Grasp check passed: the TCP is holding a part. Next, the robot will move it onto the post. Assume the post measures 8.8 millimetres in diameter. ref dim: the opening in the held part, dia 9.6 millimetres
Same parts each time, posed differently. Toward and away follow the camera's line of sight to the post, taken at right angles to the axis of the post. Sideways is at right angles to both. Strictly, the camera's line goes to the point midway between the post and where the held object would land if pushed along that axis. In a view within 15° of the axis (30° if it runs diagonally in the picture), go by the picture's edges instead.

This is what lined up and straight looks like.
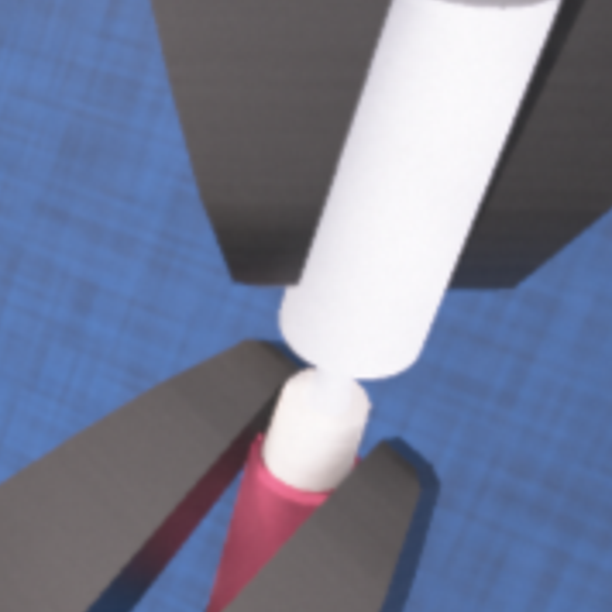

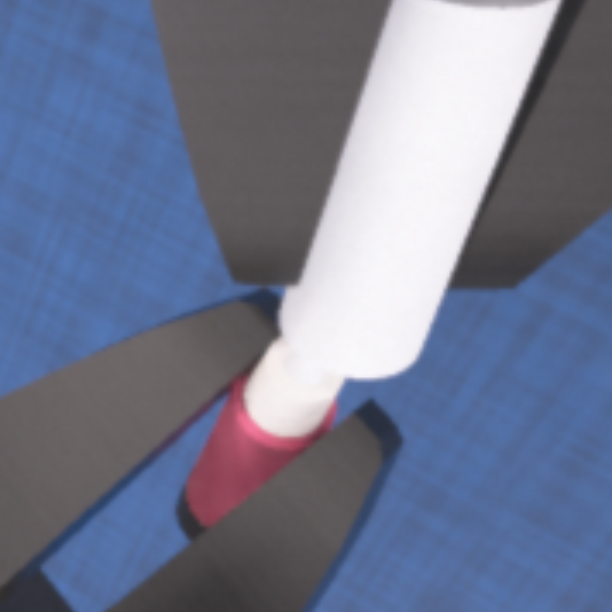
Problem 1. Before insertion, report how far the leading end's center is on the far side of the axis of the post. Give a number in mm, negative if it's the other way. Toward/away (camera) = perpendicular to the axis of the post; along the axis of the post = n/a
-2.3
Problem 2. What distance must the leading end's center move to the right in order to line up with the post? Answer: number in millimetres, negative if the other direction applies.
-1.7
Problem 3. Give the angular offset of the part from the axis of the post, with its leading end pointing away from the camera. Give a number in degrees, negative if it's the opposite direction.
-16
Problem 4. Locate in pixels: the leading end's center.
[348, 330]

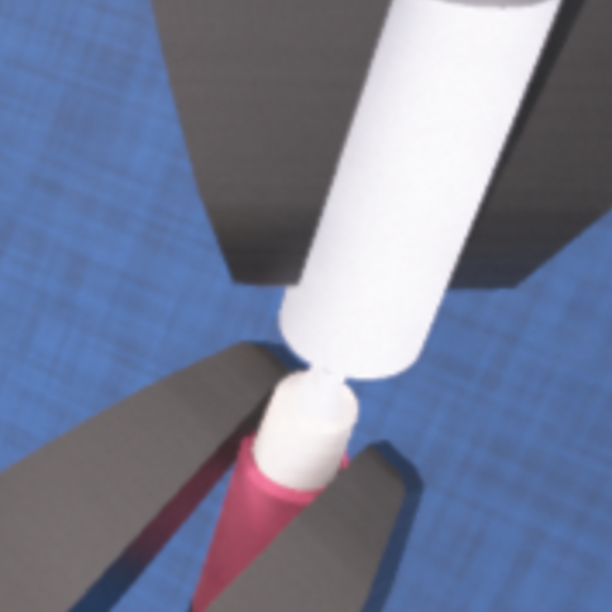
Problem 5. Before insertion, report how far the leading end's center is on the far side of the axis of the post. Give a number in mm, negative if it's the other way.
-1.5
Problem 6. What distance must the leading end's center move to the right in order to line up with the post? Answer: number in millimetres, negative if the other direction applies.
-0.4
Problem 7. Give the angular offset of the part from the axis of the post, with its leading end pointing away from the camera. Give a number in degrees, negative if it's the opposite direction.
-1
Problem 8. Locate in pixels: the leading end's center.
[348, 330]

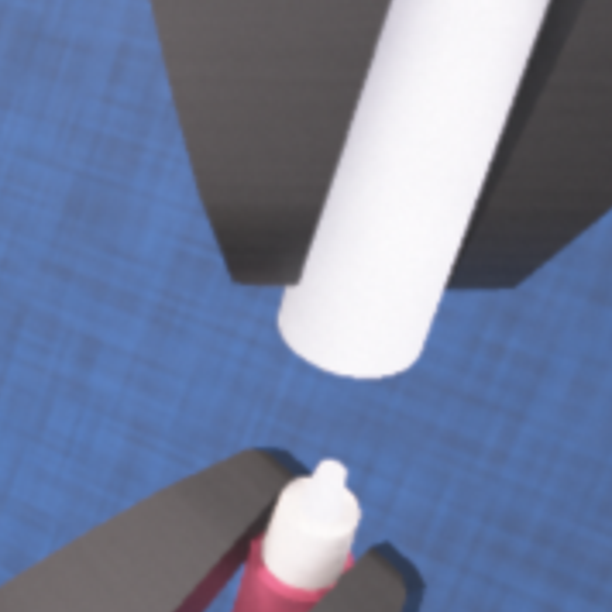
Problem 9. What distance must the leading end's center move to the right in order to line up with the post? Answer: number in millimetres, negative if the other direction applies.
2.5
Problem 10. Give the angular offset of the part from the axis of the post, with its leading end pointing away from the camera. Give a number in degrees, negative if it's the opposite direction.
-3
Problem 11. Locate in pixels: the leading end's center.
[348, 332]

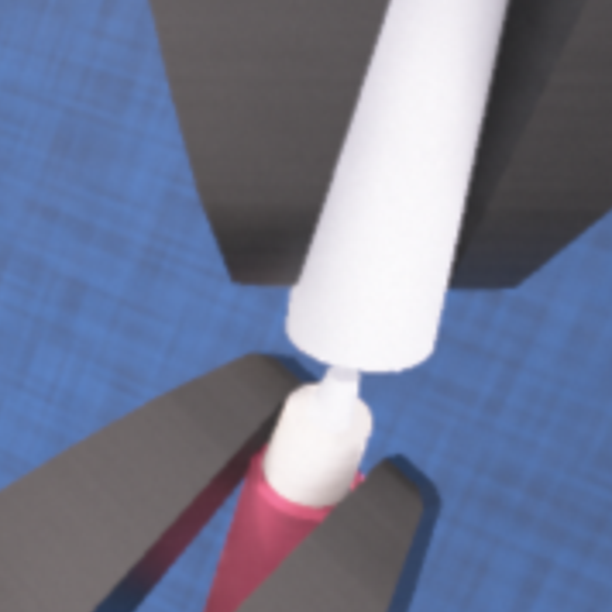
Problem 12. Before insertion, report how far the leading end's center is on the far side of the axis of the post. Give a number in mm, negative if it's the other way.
0.0
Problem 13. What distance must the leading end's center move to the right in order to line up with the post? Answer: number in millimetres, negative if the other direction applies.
0.0
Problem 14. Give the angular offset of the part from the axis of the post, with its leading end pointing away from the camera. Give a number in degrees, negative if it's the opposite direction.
-13
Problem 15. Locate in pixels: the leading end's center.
[358, 337]

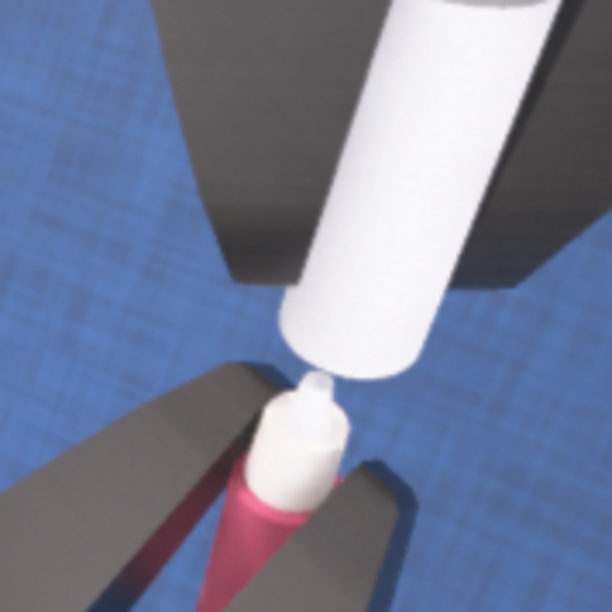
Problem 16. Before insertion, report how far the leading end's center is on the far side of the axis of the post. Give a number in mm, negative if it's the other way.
1.1
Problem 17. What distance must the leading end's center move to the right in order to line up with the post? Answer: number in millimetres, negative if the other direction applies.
-1.1
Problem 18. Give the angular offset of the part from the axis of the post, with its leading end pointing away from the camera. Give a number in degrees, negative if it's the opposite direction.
0
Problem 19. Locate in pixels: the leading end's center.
[348, 330]

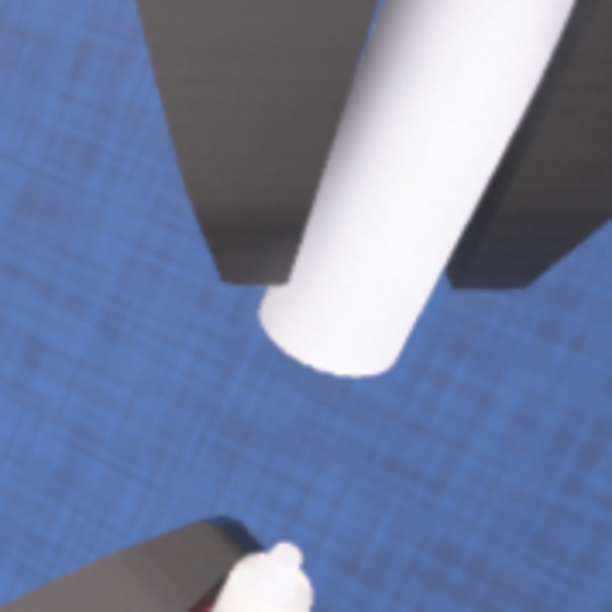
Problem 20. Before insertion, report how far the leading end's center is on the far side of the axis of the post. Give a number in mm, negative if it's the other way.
9.4
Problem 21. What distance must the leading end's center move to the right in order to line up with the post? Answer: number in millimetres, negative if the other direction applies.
4.7
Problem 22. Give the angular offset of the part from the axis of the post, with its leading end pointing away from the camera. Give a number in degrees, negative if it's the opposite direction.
-8
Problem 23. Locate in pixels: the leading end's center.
[326, 332]

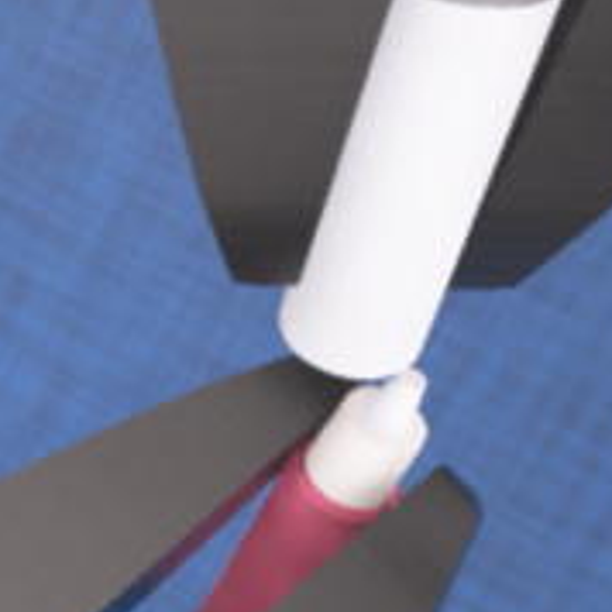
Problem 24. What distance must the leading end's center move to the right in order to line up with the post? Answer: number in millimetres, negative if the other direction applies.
6.8
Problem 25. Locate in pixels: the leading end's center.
[348, 330]
